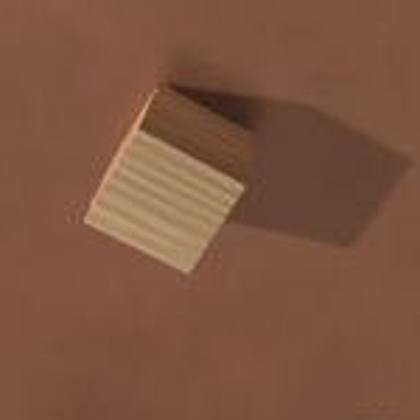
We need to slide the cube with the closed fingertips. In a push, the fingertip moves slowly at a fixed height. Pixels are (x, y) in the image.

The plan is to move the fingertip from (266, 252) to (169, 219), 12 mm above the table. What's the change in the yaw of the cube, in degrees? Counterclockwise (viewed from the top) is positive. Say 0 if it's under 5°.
-41
